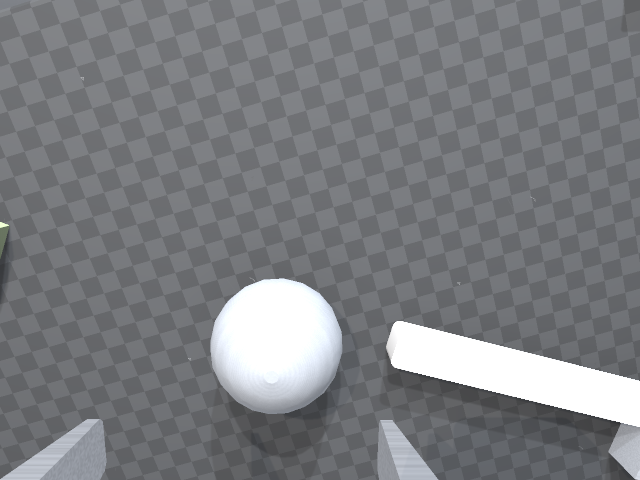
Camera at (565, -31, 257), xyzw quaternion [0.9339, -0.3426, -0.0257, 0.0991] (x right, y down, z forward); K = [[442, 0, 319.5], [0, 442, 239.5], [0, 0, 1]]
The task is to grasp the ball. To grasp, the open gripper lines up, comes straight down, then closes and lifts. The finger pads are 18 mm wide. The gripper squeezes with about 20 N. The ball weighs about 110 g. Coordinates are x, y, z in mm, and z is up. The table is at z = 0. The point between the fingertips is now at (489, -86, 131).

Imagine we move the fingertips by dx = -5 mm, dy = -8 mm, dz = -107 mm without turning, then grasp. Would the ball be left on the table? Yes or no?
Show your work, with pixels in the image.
Open fingertips: (197, 332) and (352, 333)
Their height above the table: 25 mm
Way in: clear.
The fingers overlap it by 45 mm from their tips.
Width at the pads: 69 mm
Once gripped, the pads press on it head-on.
Weight: about 110 g
Center of mass: (277, 343), 2 mm horizontally from the middle of where it's gripped
The pads can hold that.
Answer: No
